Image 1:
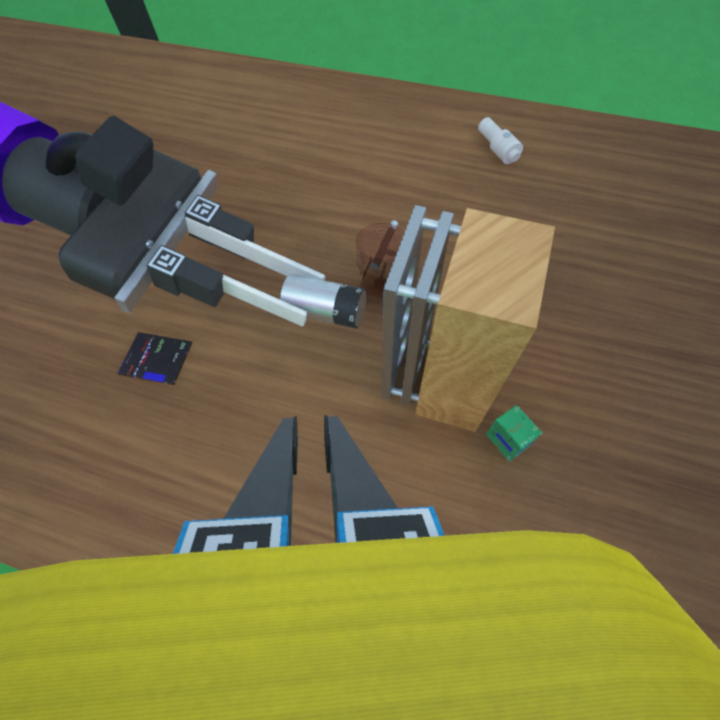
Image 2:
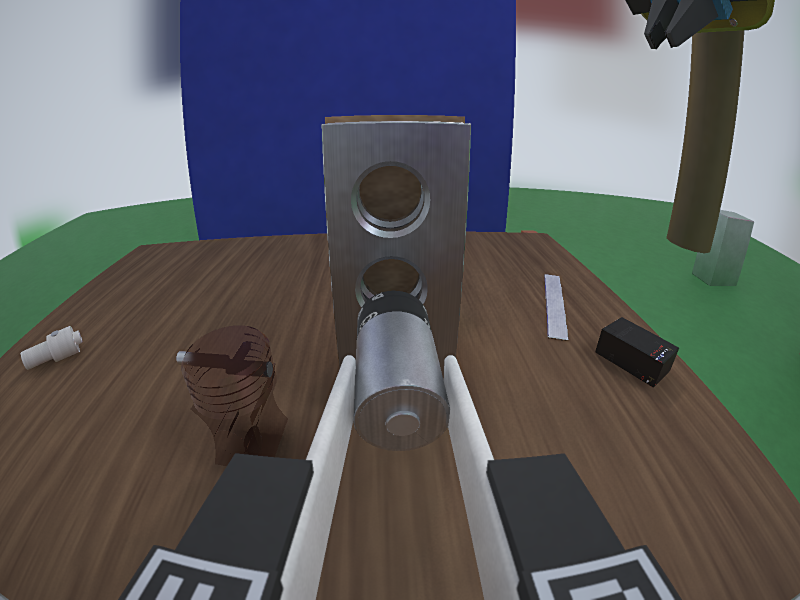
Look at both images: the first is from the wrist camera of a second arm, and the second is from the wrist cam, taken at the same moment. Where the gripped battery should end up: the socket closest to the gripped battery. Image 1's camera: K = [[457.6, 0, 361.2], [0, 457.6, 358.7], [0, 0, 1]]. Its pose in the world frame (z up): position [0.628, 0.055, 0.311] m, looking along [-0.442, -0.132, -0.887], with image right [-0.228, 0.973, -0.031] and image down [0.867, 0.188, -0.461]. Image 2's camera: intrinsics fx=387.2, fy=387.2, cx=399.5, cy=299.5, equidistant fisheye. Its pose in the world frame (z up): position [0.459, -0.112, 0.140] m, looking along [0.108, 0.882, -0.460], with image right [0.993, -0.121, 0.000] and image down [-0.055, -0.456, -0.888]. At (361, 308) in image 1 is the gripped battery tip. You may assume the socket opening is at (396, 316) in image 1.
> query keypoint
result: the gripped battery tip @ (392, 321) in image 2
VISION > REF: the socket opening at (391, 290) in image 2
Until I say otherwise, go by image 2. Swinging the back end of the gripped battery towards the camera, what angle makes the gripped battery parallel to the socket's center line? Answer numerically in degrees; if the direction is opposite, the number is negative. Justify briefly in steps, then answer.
Leading end at (392, 321)
50 mm back along its center line: (402, 421)
If it were straight, that would be at (396, 418)
The difference has a component of 4.2 px away from the camera
At about 2.64 px/mm, that's 4.2 / 2.64 = 1.6 mm
Its back end leans asin(1.6 / 50) = 2° that way, so its leading end points towards the camera
Answer: 2
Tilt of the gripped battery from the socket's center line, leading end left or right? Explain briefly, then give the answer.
Leading end at (392, 321)
50 mm back along its center line: (402, 421)
If it were straight, that would be at (396, 418)
The difference has a component of 6.7 px right
At about 3.81 px/mm, that's 6.7 / 3.81 = 1.8 mm
Its back end leans asin(1.8 / 50) = 2° that way, so its leading end points left
Answer: Left
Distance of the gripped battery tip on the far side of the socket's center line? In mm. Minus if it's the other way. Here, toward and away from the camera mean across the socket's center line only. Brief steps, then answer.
Image 2: leading end at (392, 321), socket at (391, 290)
Image 1: leading end at (361, 308), socket at (396, 316)
Let g be the gap along the axis, d the offset away from image 2's camera, and s the offset to the right in image 2
s ≈ 0.2 mm
In image 2 it looks 11.5 mm out along the axis: 0.44 g + 0.9 d = 11.5
In image 1 it looks 23.0 mm out along the axis: 0.99 g - 0.1 d + 0.07 s = 23.0
Solving: g = 23.4 mm, d = 1.4 mm
Answer: 1.4
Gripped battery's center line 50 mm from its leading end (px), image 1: (288, 293)
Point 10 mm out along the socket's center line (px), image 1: (381, 312)
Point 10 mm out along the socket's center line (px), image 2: (391, 301)
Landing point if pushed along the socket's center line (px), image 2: (391, 293)
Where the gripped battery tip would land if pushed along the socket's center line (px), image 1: (396, 318)
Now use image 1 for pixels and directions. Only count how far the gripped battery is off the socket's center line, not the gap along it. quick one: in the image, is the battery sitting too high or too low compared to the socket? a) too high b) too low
b
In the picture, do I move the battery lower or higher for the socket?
Move it higher in the picture.
